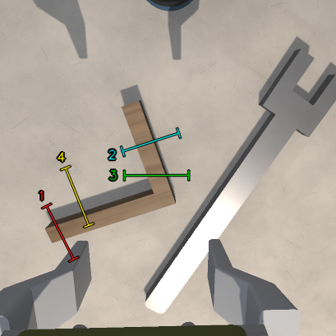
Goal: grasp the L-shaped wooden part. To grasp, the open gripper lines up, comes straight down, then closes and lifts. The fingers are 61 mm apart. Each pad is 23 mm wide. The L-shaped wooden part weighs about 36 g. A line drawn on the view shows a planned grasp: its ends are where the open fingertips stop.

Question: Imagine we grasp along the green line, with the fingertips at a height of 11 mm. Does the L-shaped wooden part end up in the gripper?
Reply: Yes
